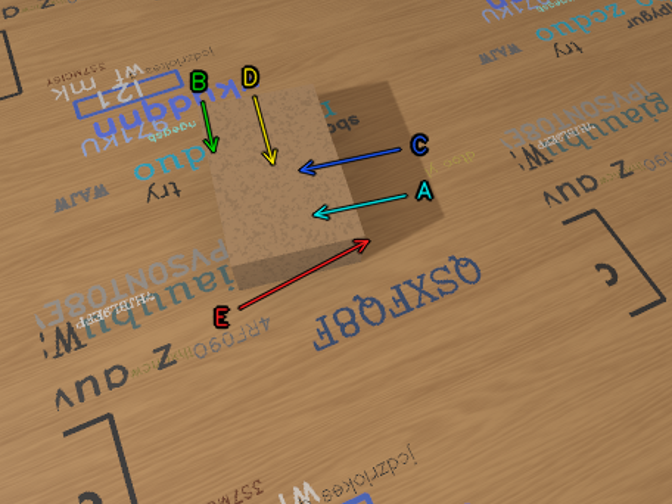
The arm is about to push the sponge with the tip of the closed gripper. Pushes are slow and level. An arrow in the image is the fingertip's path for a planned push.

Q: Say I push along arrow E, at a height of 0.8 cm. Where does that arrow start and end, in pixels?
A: From [240, 308] to [367, 240]

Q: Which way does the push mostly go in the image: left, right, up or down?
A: right

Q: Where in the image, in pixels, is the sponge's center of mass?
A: [277, 183]

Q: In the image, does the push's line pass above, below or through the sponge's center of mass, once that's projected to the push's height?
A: Below it

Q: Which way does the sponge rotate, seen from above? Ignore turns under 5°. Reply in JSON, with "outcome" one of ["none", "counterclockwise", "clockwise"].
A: {"outcome": "counterclockwise"}
